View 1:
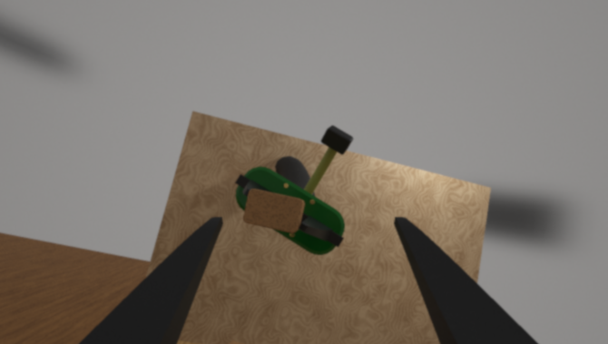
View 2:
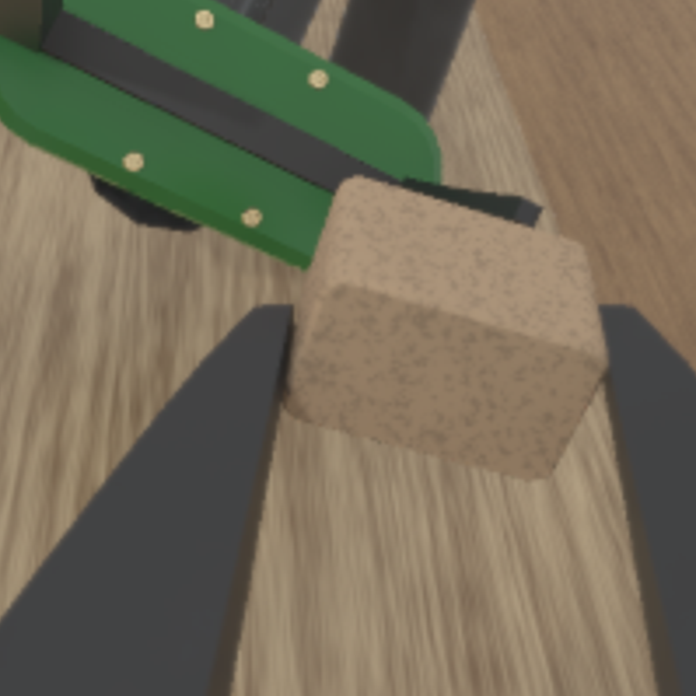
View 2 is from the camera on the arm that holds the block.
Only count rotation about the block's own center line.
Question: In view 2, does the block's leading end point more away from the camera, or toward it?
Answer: away

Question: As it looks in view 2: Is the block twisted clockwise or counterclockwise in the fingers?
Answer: clockwise

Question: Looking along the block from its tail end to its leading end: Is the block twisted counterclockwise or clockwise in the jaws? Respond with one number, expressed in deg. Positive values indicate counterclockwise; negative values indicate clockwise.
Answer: -19
